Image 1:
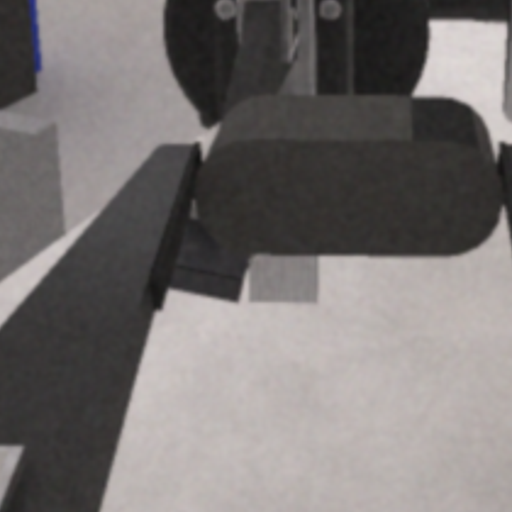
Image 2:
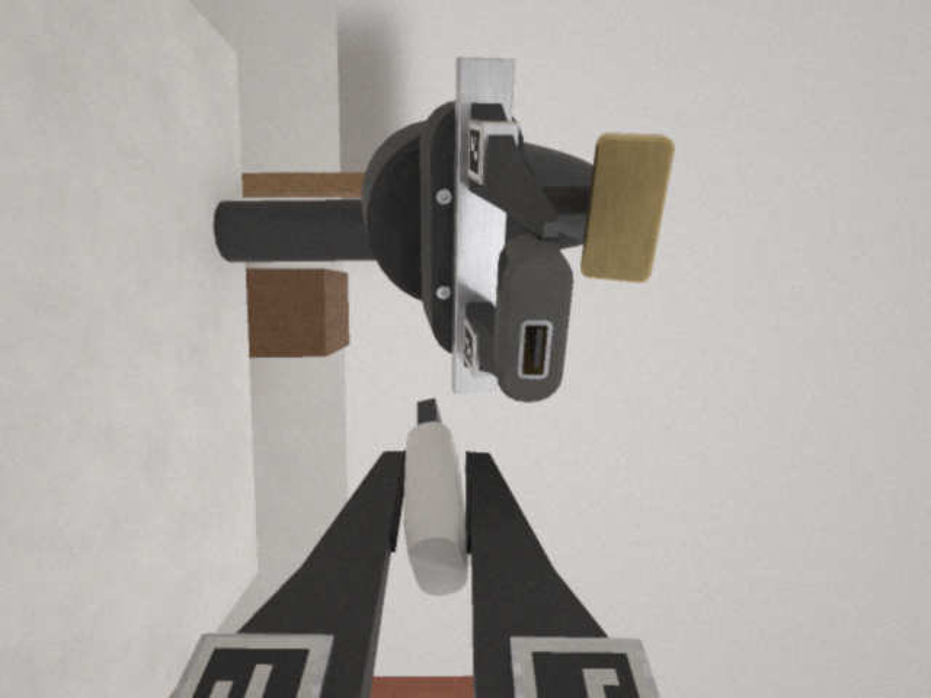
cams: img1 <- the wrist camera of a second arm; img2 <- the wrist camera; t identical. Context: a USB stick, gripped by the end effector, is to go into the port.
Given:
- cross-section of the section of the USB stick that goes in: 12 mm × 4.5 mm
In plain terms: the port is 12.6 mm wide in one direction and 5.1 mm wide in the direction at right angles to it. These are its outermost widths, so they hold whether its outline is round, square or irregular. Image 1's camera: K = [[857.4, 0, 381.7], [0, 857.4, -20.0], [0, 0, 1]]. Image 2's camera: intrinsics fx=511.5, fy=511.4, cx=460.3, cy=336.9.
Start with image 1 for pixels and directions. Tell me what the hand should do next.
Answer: Swing the USB stick's back end 4° away from the viewer, pivoting on its tip. Turn it 13° clockwise, as seen from its back end. Move the USB stick 11.3 mm to the right and 27.7 mm toward the viewer. Then slide it straight in.
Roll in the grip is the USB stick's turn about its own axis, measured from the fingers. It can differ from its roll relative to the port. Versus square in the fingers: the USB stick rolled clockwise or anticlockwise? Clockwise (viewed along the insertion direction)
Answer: Anticlockwise
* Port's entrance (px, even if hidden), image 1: [326, 140]
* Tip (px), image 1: [201, 284]
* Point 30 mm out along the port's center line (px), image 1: [340, 66]
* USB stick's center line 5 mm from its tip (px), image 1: [208, 262]
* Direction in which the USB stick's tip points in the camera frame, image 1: [-0.02, 0.32, -0.95]
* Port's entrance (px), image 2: [534, 350]
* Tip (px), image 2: [432, 419]
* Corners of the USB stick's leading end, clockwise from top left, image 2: [416, 401], [435, 396], [446, 437], [429, 441]
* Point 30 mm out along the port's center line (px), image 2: [557, 426]
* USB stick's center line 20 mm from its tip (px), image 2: [434, 474]
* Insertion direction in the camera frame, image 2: [0.00, -0.42, 0.91]
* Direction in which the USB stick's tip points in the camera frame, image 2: [-0.07, -0.42, 0.91]
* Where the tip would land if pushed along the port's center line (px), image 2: [432, 418]
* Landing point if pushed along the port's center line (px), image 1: [200, 285]
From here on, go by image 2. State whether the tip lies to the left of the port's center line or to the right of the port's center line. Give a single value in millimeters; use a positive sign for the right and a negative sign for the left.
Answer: -25.0
